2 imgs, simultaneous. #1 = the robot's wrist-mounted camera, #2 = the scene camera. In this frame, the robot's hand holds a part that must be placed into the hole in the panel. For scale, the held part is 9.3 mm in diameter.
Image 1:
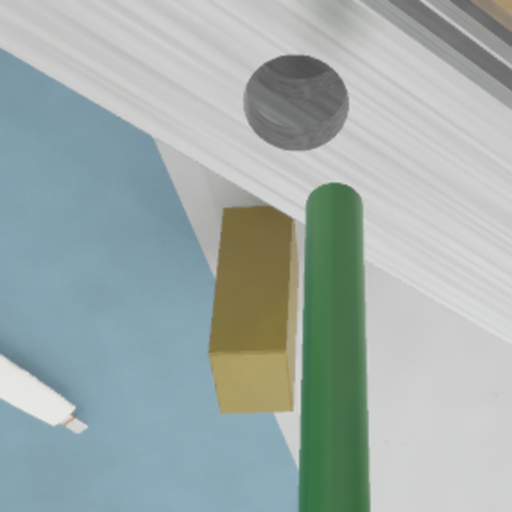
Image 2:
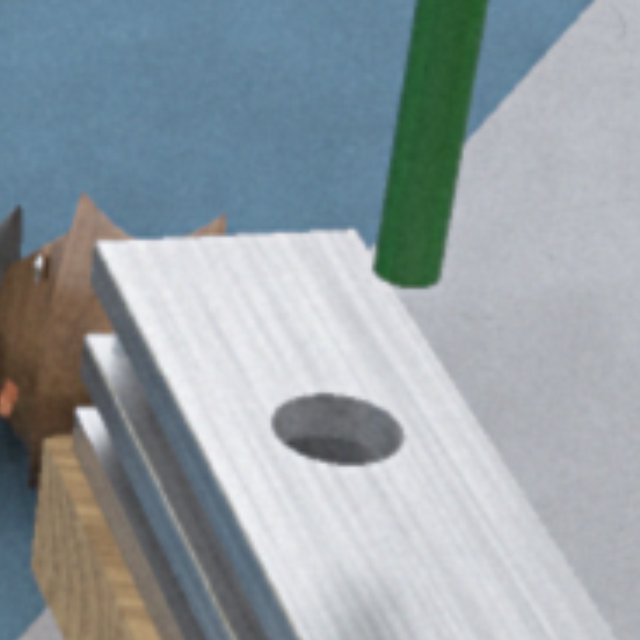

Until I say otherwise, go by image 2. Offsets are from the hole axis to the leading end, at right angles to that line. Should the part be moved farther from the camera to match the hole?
Yes

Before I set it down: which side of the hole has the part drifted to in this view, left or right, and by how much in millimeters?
Right, 5.9 millimeters

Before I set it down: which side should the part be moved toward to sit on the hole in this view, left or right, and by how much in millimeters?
Left, 5.9 millimeters

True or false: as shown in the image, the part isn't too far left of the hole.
True
